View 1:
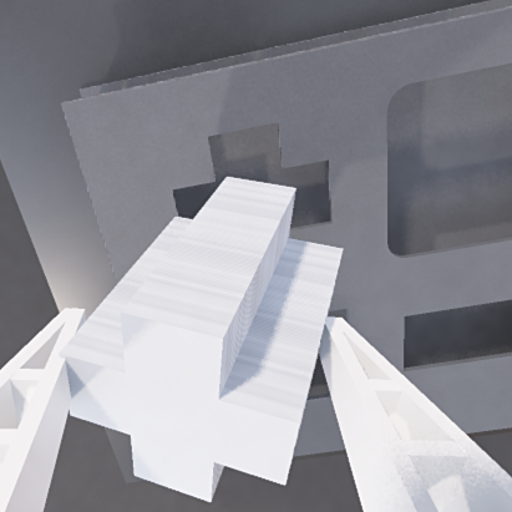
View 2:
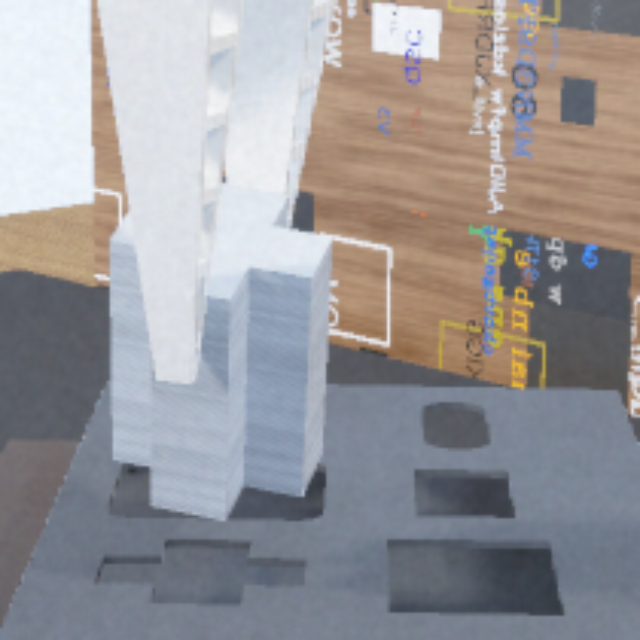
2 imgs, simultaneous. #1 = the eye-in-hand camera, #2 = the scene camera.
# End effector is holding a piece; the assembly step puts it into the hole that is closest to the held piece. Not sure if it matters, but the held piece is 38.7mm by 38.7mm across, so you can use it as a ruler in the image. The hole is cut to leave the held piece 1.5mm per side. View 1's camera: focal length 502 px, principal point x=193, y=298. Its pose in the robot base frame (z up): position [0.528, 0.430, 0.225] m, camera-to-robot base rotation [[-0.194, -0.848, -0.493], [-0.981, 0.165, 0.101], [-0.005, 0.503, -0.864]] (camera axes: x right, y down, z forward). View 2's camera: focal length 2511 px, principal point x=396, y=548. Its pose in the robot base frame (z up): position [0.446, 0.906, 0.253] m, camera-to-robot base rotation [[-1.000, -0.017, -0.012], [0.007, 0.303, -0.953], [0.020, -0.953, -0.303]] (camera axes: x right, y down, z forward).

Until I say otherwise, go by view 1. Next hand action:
Tilt the piece's tail end 21 deg right, pivoting on its leading end. Turn it 14 deg counterclockwise, as seen from its tail end. Move the piece 3.5 mm right and 3.1 mm towards the camera. Then push it straight in.

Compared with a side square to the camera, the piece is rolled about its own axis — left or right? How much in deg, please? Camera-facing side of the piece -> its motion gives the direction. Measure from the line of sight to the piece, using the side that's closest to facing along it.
left, 18 deg

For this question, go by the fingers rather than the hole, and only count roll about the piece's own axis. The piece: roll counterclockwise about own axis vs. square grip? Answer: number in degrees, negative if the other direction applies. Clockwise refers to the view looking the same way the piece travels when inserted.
1
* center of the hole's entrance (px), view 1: x=253, y=206
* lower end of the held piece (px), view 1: x=252, y=260
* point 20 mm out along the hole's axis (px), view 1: x=262, y=235
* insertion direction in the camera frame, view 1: [0.00, -0.50, 0.86]
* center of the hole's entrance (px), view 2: x=202, y=570
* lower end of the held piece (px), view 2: x=218, y=456
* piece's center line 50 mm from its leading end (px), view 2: x=221, y=239
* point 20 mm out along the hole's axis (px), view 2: x=201, y=475
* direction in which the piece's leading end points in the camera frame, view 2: [-0.06, 0.78, 0.62]
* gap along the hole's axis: 24.8 mm
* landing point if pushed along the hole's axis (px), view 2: x=218, y=576
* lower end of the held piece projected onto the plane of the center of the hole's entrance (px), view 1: x=243, y=220
